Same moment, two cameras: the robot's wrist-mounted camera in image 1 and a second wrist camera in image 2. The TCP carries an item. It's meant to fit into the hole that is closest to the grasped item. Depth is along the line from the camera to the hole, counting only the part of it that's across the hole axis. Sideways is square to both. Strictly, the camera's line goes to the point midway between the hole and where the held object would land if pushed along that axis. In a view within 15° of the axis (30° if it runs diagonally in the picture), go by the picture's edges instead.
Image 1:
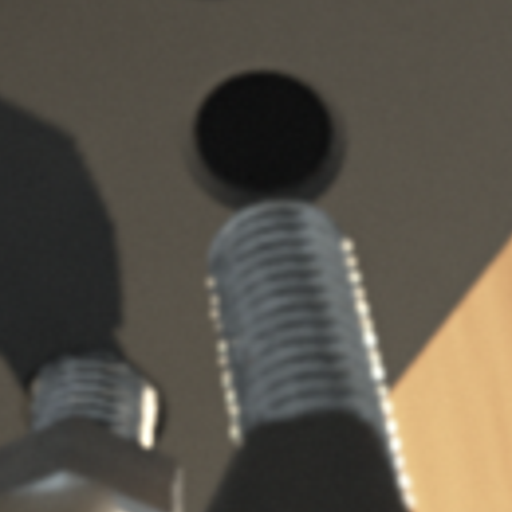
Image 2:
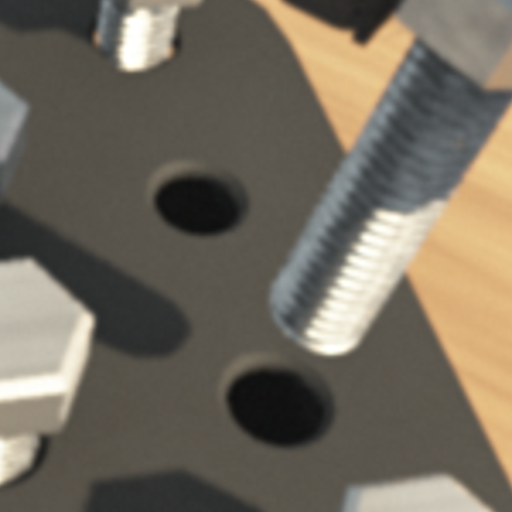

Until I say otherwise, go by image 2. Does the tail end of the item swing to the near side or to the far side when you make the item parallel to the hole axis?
Near side
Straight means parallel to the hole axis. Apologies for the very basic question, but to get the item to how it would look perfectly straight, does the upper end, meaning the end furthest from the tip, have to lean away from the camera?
No
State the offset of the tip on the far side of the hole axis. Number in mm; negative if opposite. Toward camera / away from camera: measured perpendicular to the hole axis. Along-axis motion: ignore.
+0.7
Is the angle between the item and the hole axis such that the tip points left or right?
Left
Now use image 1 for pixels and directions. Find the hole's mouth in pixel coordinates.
(263, 142)
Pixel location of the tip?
(277, 255)
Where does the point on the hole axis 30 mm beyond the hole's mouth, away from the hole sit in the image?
(258, 467)
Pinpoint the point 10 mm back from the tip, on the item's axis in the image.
(302, 378)
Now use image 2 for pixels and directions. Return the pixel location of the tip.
(313, 314)
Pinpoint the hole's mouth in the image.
(276, 399)
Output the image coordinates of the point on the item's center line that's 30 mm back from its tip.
(479, 42)
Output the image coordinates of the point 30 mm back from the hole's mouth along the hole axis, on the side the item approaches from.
(358, 163)
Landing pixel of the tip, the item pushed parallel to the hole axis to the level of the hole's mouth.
(285, 395)
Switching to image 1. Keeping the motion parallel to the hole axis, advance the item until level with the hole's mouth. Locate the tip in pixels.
(278, 146)
